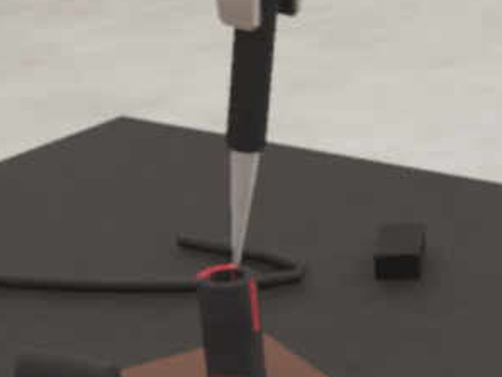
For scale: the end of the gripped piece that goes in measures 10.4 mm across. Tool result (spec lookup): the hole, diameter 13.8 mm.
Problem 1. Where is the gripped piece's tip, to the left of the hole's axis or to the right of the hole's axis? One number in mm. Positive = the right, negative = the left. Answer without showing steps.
+4
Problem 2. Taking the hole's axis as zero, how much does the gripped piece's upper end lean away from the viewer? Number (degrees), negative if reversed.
-2.6
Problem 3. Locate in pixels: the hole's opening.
(226, 275)
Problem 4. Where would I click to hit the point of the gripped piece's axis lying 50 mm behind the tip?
(246, 132)
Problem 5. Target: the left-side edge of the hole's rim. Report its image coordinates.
(207, 277)
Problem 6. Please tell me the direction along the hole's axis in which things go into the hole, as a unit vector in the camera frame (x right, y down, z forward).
[0.10, 0.94, 0.33]
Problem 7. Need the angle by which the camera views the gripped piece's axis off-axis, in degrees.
67.2°
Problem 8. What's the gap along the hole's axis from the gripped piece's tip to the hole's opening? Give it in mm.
3 mm
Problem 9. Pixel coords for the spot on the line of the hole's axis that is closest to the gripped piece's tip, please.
(225, 266)
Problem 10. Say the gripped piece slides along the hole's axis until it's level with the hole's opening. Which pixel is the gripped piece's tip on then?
(236, 273)
